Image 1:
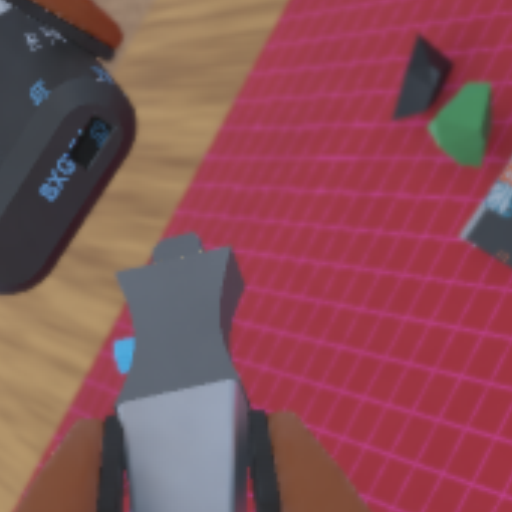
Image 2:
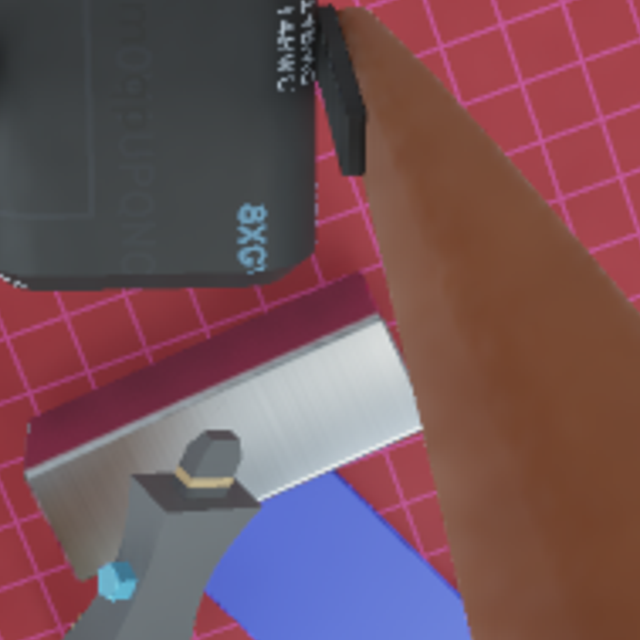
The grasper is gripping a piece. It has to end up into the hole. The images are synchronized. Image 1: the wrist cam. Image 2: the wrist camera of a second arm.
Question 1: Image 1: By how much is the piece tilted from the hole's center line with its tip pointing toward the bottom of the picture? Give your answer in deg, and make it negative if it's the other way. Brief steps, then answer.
Tip at (178,240)
30 mm back along its center line: (186,451)
If it were straight, that would be at (266,365)
The difference has a component of 87.9 px toward the bottom of the picture
At about 9.58 px/mm, that's 87.9 / 9.58 = 9.2 mm
Its back end leans asin(9.2 / 30) = 18° that way, so its tip points toward the top of the picture
Answer: -18
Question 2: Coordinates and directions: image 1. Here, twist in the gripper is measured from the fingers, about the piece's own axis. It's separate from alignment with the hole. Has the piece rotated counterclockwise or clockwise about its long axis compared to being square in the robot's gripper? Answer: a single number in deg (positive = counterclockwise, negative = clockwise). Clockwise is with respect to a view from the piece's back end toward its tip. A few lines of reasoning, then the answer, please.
Across its tip, its midline runs from (163,244) to (194,237)
Square in the fingers, that would run from (162,241) to (195,240)
So it's rolled about 15° counterclockwise
Answer: 15
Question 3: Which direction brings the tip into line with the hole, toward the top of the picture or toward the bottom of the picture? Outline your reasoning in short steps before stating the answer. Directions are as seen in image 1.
Tip at (178,240), hole at (90,143)
Gap along the axis ≈ 19.7 mm
Pushed straight in, it lands at (134,178)
Its miss has a component of 39.5 px toward the bottom of the picture
Scale that way ≈ 8.19 px/mm
Offset = 39.5 / 8.19 = 4.8 mm
Answer: up
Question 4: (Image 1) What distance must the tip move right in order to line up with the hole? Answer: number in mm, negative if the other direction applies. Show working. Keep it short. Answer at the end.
Tip at (178,240), hole at (90,143)
Gap along the axis ≈ 19.7 mm
Pushed straight in, it lands at (134,178)
Its miss has a component of 43.0 px right
Scale that way ≈ 8.42 px/mm
Offset = 43.0 / 8.42 = 5.1 mm
Answer: -5.1
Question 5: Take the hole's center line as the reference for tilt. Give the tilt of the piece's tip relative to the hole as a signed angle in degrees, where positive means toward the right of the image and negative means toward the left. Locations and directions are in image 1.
+13°
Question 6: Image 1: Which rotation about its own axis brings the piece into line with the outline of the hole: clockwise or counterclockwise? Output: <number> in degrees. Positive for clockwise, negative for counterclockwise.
-36
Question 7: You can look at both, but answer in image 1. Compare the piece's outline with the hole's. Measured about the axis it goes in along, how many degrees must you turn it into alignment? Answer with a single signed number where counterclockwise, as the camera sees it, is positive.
+36 degrees
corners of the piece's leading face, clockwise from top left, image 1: (161,239), (192,231), (196,242), (165,249)
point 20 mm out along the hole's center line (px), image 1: (131,204)
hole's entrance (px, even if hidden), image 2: (235,266)
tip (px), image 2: (222,435)
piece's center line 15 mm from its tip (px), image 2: (162,569)
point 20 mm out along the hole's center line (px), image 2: (236,475)
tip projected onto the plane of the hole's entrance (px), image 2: (220,236)
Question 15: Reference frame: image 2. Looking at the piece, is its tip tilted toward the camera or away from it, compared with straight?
away
